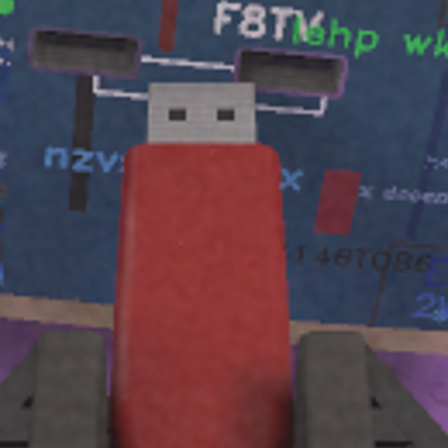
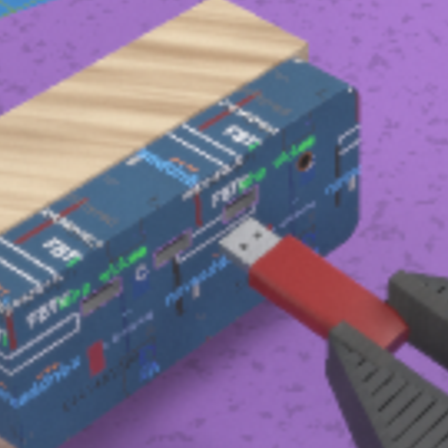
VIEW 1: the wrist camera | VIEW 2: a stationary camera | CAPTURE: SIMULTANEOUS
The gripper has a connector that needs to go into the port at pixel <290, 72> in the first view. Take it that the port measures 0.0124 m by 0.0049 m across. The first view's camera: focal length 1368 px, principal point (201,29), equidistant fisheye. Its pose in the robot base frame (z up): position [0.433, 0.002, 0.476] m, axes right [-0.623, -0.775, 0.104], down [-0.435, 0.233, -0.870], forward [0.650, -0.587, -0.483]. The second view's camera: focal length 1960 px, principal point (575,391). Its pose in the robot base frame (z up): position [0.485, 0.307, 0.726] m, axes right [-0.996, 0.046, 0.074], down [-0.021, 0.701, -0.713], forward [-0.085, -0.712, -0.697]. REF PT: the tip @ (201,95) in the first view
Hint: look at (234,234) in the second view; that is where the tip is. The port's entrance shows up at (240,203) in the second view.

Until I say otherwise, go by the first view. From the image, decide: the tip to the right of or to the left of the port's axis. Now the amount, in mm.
10.5 mm left
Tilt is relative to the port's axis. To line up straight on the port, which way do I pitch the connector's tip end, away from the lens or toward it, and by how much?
Away from the lens, 10°
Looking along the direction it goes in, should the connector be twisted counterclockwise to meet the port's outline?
No.
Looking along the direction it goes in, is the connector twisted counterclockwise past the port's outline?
Yes.
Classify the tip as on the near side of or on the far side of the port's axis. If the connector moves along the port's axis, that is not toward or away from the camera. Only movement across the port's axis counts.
Near side
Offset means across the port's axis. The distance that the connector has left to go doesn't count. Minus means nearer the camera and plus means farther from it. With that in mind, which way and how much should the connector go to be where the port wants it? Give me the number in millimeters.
+1.9 mm
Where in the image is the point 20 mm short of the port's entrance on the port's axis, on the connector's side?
(298,167)
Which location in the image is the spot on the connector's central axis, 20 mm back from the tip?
(201,223)
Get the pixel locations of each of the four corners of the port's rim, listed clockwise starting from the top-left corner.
(241,49), (344,59), (338,94), (236,84)
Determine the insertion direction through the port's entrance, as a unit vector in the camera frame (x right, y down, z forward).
[0.01, -0.48, 0.87]
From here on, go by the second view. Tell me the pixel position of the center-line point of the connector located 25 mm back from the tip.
(307,286)
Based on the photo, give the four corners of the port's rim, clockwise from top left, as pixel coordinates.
(223,207), (256,185), (257,200), (224,221)
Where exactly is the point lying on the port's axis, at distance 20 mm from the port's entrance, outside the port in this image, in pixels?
(296,236)
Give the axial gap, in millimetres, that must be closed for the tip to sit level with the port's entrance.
7.8 mm
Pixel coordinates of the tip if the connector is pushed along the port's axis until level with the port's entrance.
(212,221)
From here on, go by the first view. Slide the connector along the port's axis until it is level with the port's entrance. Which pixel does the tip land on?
(202,61)
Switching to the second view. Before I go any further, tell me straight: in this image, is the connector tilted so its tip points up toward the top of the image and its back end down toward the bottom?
Yes
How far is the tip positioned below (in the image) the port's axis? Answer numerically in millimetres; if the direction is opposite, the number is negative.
7.9
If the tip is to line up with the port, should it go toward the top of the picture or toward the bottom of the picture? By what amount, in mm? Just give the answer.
7.9 mm up
